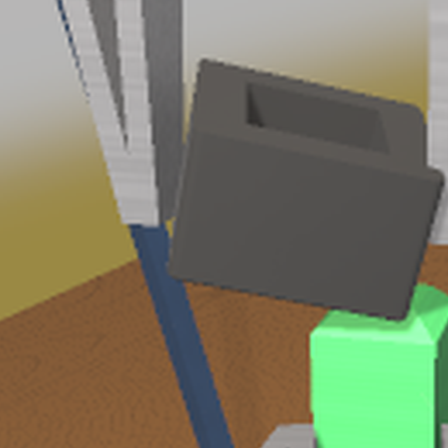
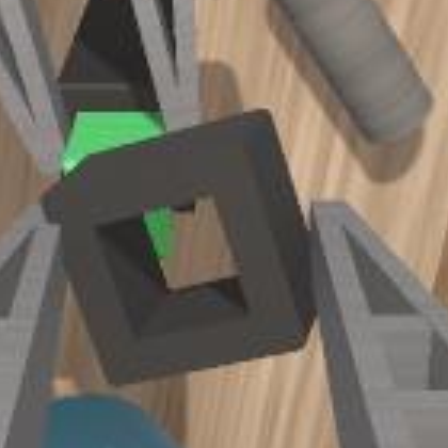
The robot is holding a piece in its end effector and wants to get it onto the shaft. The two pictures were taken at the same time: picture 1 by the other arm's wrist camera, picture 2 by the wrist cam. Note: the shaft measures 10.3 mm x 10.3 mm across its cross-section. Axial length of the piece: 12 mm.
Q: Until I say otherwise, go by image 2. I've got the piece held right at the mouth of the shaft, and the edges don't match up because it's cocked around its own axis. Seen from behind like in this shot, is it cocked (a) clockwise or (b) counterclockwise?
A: b
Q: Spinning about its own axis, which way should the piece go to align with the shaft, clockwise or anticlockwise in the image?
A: It should go clockwise.
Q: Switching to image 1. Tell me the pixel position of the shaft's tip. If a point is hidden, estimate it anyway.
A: (386, 295)
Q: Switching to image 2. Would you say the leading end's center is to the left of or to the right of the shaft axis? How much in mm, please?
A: right, 8.4 mm
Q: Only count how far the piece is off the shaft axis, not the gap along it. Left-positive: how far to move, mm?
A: 8.4 mm
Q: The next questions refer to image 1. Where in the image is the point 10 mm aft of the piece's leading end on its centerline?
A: (311, 138)
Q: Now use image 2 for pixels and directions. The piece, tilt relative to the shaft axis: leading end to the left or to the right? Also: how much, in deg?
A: right, 15°
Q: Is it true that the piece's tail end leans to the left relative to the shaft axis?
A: yes
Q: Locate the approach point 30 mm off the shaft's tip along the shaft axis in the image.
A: (96, 358)
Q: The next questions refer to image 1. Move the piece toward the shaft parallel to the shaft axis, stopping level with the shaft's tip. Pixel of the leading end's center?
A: (287, 289)
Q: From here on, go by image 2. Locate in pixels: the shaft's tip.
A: (116, 219)
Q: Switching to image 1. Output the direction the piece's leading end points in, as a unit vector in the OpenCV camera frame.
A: [-0.24, 0.83, 0.50]
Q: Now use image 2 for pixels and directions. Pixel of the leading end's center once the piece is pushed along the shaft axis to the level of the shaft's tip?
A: (204, 214)
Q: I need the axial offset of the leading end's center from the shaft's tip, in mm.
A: 3.1 mm
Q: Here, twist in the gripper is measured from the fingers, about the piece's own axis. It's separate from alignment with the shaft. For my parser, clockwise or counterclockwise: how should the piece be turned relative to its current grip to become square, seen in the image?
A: clockwise
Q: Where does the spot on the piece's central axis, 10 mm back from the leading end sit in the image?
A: (177, 263)
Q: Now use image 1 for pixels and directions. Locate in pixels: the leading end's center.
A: (285, 254)
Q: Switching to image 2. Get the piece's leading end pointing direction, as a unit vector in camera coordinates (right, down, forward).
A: [0.25, -0.36, 0.90]
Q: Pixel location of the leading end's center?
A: (204, 225)
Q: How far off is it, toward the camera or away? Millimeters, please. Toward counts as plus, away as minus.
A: +1.0 mm
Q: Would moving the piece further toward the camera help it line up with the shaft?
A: No
